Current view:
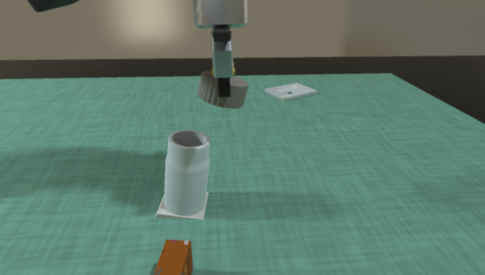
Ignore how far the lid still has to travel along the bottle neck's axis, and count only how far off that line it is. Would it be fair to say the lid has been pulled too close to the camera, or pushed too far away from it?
pushed

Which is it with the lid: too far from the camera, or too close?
Too far from the camera, 8.8 mm.

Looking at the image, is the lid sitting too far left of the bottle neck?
No

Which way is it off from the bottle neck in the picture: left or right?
Right

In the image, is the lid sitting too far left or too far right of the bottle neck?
Right

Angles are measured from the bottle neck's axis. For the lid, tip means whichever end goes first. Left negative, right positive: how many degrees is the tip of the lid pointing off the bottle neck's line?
-7°

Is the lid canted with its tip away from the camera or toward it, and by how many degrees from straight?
Tip toward the camera, 4°

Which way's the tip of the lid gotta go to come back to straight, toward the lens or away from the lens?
Away
